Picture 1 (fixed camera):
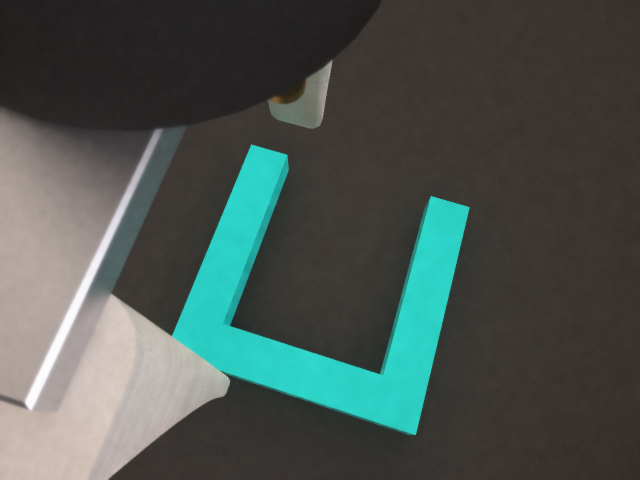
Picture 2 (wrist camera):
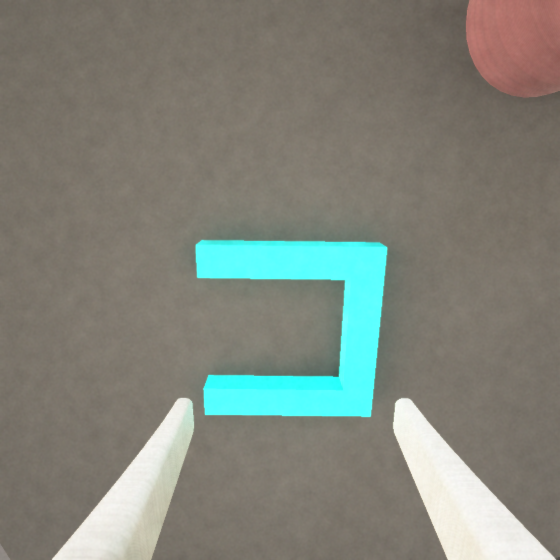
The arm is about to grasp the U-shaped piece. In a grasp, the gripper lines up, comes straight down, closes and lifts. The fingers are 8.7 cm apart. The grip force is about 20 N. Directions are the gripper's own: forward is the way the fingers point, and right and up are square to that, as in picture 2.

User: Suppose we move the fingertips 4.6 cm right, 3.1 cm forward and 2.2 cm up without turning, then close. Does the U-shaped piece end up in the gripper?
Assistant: Yes.

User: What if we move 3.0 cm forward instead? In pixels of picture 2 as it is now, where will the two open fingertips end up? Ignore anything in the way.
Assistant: [207, 377] and [376, 377]

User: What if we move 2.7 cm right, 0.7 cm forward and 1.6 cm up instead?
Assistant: [256, 372] and [455, 372]

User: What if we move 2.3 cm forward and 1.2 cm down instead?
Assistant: [205, 405] and [378, 406]

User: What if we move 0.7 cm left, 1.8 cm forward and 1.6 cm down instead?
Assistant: [190, 419] and [367, 419]

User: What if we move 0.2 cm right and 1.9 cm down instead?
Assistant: [201, 451] and [395, 451]

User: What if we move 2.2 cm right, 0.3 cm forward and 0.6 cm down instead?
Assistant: [244, 422] and [439, 422]

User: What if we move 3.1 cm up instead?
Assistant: [188, 350] and [401, 350]
